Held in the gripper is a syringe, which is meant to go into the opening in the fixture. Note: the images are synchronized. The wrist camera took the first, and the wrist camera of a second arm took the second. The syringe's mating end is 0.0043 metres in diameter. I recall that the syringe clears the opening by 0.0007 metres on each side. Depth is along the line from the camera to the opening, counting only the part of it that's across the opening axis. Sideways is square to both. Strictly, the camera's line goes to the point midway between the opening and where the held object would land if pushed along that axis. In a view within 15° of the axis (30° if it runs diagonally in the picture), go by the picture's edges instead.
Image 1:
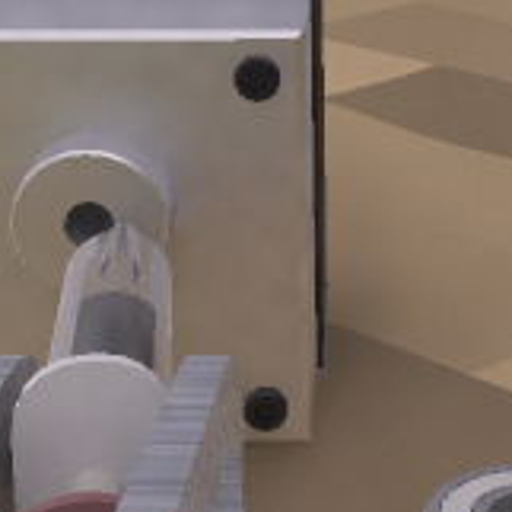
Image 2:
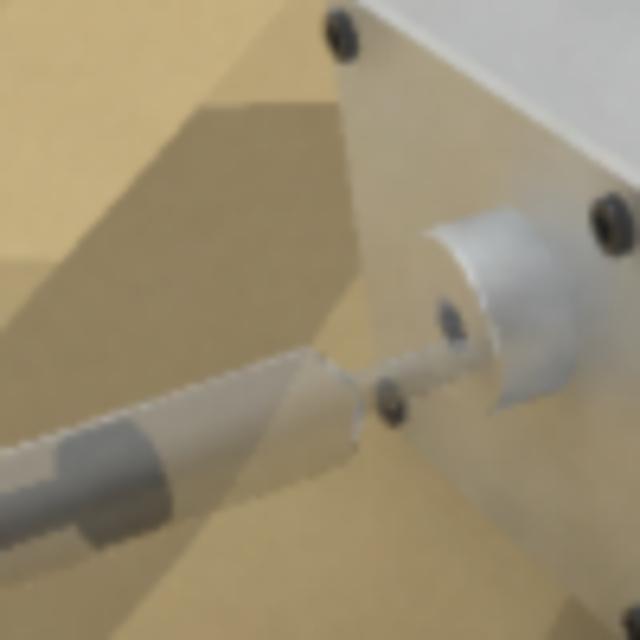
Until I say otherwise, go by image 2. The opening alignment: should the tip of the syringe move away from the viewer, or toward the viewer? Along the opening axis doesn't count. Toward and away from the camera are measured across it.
Away

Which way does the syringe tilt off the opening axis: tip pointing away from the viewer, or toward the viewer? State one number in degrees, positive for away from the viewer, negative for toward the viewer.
6

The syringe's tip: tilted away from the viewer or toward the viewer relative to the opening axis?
Away

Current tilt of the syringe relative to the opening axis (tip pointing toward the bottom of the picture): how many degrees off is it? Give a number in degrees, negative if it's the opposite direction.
-1
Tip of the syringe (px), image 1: [123, 236]
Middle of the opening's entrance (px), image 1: [89, 225]
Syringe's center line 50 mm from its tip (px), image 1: [105, 404]
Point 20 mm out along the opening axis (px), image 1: [59, 289]
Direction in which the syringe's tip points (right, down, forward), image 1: [-0.21, -0.21, 0.95]
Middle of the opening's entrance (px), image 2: [451, 325]
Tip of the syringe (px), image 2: [469, 355]
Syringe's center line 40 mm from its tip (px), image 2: [82, 494]
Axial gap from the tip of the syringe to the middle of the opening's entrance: 0.3 mm
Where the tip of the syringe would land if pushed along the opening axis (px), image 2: [472, 354]
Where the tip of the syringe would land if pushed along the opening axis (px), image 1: [123, 235]
